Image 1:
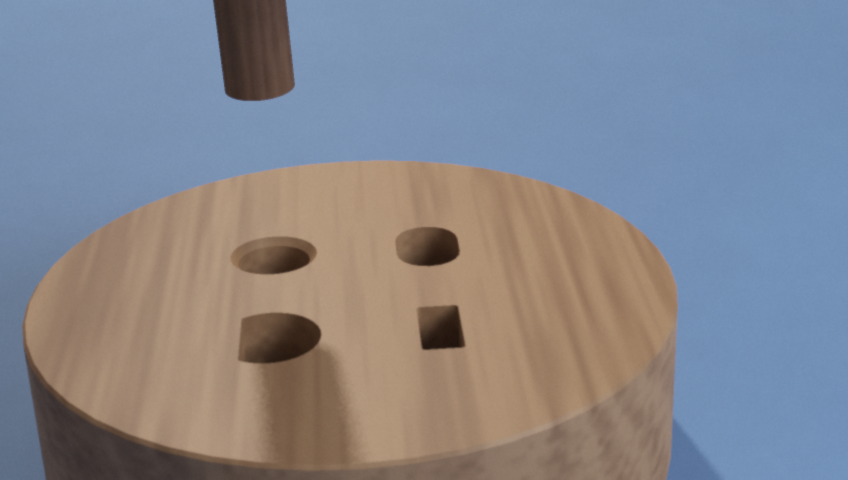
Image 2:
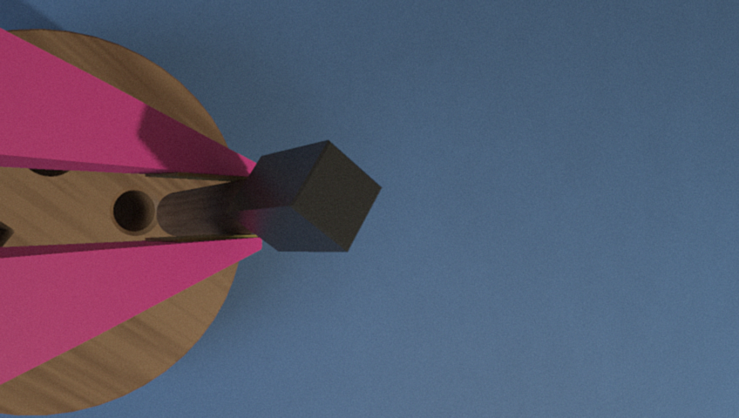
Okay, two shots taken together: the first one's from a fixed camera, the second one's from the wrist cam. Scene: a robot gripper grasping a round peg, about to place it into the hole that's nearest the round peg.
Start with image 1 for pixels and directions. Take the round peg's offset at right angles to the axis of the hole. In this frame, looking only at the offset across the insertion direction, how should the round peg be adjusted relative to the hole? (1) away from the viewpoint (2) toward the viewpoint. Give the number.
2
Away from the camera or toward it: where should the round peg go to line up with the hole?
Toward it
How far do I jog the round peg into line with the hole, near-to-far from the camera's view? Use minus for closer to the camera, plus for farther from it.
-2 mm
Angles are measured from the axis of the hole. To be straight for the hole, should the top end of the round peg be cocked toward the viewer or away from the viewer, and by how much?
Away from the viewer, 2°
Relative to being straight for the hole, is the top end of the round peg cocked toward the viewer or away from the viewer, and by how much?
Toward the viewer, 2°
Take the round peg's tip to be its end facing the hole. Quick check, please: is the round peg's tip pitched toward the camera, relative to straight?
No
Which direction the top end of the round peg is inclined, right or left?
It is inclined to the left.
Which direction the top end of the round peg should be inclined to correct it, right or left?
It should be inclined to the right.
